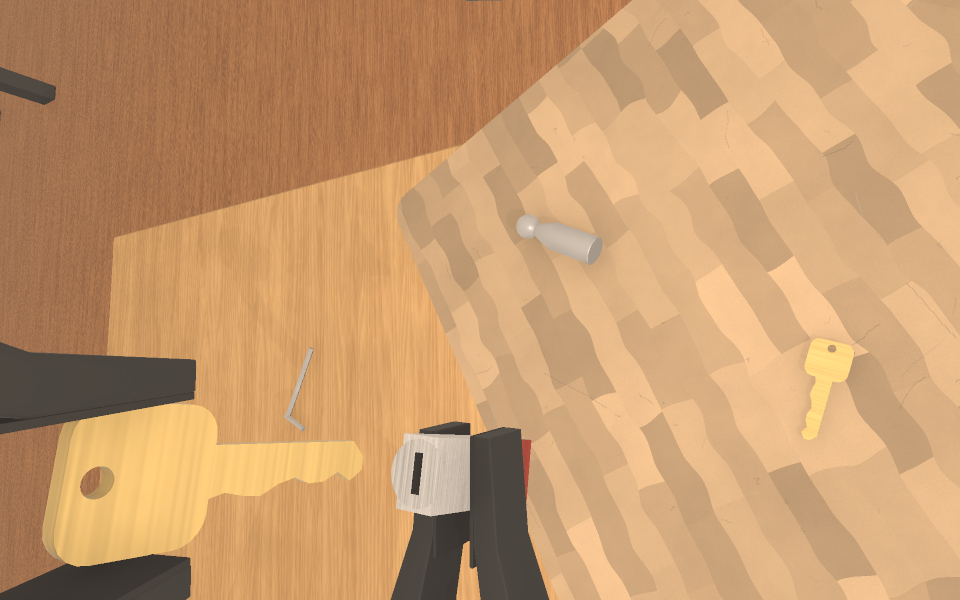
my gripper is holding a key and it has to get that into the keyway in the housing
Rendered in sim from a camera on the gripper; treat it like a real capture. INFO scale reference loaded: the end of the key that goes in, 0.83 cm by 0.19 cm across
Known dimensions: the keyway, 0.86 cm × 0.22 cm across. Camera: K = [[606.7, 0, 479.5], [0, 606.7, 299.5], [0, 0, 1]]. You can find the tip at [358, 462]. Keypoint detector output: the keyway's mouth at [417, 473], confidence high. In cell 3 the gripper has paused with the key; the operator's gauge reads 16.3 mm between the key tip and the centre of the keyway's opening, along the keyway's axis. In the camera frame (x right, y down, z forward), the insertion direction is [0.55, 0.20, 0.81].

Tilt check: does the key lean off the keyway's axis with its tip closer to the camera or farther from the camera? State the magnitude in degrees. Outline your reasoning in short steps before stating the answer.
If it were straight, the key would be seen about 44° from end-on
It's seen about 43° from end-on
Its tail end leans 44 - 43 = 1° closer to the camera, so its tip points farther from the camera
=> farther, 1°

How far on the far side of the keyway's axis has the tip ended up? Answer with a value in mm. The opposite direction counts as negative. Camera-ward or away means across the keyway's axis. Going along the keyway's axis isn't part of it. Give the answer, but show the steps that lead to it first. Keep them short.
Tip at [358, 462], keyway at [417, 473]
Gap along the axis ≈ 16.3 mm
Pushed straight in, it lands at [412, 460]
Its miss has a component of 4.1 px farther from the camera
Scale that way ≈ 3.67 px/mm
Offset = 4.1 / 3.67 = 1.1 mm
=> 1.1

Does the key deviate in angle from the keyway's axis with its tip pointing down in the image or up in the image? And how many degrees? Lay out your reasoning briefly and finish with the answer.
Tip at [358, 462]
50 mm back along its center line: [77, 482]
If it were straight, that would be at [74, 469]
The difference has a component of 12.9 px down in the image
At about 8.45 px/mm, that's 12.9 / 8.45 = 1.5 mm
Its tail end leans asin(1.5 / 50) = 2° that way, so its tip points up in the image
=> up, 2°
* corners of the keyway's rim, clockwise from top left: [415, 452], [423, 453], [418, 495], [410, 493]
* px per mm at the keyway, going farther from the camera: 3.7
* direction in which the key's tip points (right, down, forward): [0.53, 0.17, 0.83]
